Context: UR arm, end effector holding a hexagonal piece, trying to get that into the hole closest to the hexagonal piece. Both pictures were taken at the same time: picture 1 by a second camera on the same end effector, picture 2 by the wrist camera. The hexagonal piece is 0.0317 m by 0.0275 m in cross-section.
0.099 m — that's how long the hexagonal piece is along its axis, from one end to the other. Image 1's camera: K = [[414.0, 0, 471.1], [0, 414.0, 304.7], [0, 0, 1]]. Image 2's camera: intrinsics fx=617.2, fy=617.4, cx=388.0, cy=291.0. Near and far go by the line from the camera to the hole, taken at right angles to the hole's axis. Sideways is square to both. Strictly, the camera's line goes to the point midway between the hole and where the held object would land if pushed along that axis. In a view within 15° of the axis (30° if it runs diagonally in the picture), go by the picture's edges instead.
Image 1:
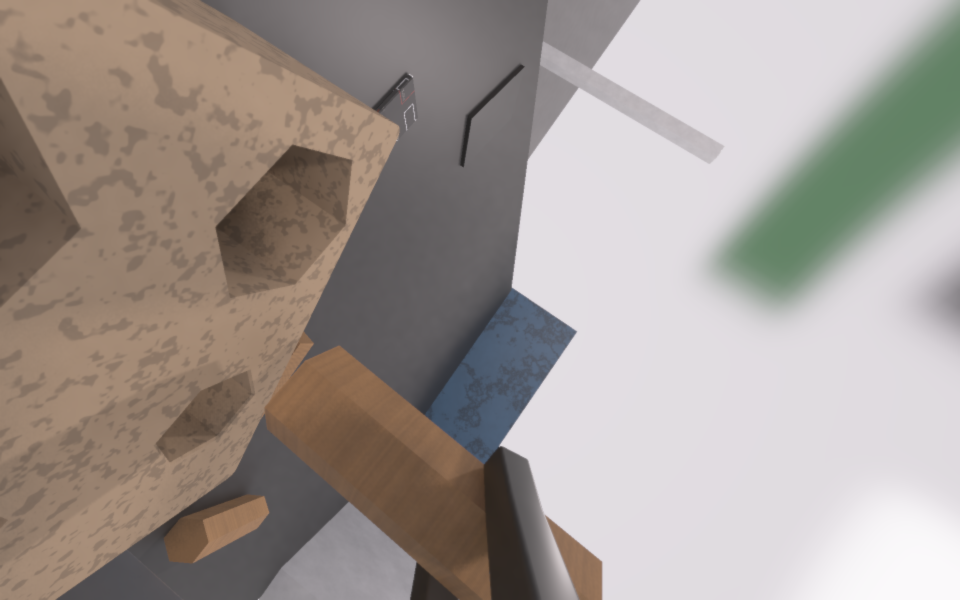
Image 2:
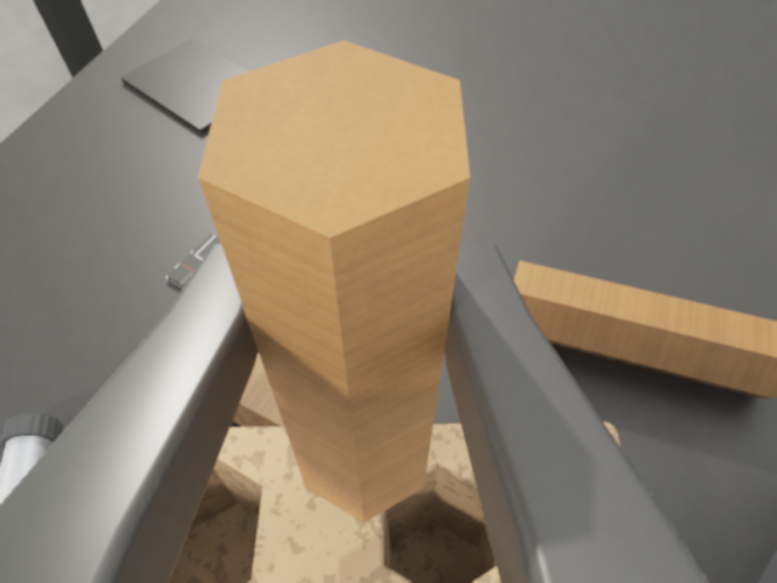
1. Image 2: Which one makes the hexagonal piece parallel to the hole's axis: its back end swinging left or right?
Left
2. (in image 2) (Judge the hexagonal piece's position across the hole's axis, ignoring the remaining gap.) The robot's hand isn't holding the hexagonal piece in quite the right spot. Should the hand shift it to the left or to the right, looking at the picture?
It should shift it to the right.
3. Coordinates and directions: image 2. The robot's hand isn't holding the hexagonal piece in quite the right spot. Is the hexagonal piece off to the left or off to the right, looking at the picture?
It's off to the left.
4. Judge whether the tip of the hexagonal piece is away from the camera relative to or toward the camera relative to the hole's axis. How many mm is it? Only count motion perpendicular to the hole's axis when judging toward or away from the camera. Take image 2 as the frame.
13.9 mm away
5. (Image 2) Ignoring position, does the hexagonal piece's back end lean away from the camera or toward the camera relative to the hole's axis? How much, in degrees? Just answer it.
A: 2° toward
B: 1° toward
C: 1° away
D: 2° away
A
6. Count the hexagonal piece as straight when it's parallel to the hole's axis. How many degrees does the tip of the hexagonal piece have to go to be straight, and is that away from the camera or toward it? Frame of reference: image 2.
2°, toward the camera
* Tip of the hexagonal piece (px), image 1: x=304, y=386
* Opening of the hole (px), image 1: x=211, y=416
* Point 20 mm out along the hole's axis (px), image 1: x=262, y=458
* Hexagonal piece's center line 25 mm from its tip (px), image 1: x=365, y=439
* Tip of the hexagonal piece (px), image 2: x=365, y=454
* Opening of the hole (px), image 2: x=440, y=529
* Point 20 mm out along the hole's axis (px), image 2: x=442, y=502
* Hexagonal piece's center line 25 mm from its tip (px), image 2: x=361, y=410
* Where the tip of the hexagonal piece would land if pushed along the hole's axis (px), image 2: x=369, y=477
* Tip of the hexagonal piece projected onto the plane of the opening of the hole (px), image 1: x=265, y=356
